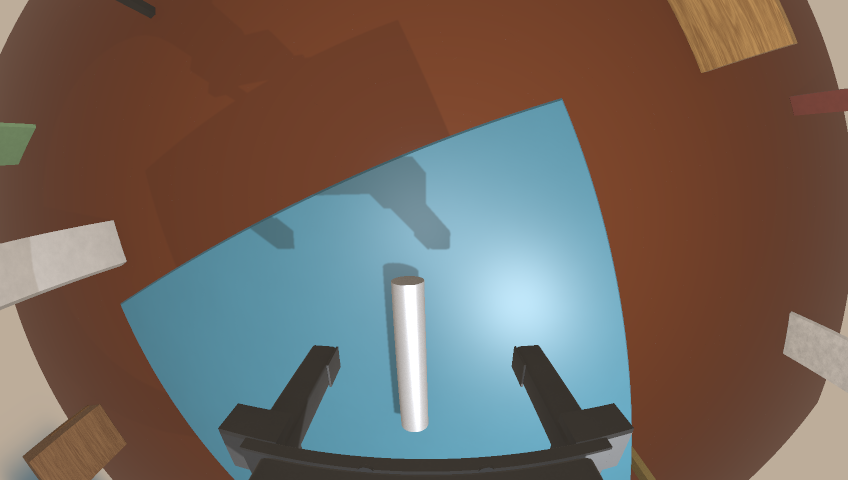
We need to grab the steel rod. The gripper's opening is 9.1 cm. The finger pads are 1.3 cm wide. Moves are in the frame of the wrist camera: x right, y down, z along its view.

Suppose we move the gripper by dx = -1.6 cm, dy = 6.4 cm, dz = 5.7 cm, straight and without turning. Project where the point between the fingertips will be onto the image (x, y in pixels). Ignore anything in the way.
(404, 409)

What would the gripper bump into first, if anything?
Nothing

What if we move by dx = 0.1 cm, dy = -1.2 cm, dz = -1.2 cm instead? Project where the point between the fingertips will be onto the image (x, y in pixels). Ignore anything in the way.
(428, 344)

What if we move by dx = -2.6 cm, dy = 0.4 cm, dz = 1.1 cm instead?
(379, 358)

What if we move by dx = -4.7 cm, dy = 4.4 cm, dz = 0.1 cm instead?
(344, 424)

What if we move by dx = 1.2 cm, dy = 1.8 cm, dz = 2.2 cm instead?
(446, 374)
